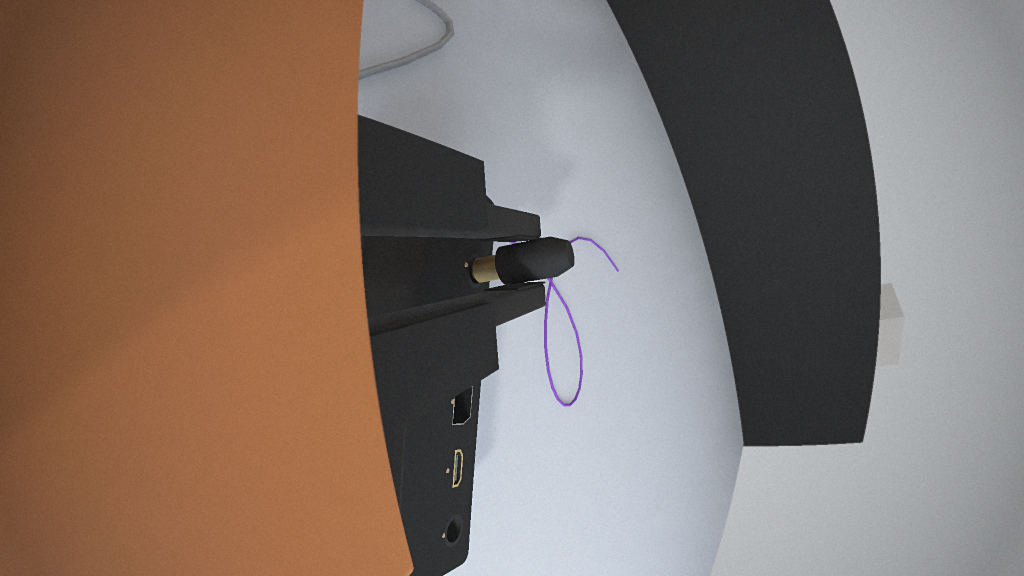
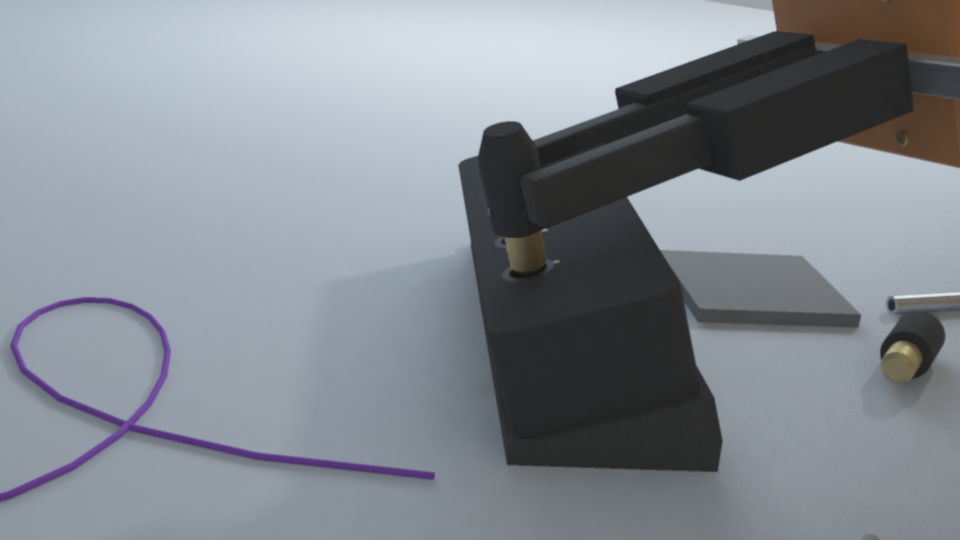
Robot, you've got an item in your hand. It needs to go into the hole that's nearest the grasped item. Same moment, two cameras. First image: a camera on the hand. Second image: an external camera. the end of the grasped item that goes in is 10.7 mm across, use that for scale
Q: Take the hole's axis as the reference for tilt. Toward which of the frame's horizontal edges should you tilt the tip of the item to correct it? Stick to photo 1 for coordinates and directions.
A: Toward the top edge
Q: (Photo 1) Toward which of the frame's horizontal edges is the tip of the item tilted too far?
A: Toward the bottom edge
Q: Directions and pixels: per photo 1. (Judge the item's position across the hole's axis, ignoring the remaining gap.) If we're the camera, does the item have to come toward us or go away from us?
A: away from us
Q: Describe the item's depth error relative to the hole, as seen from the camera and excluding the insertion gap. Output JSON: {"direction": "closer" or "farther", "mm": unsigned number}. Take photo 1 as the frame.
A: {"direction": "closer", "mm": 0.7}
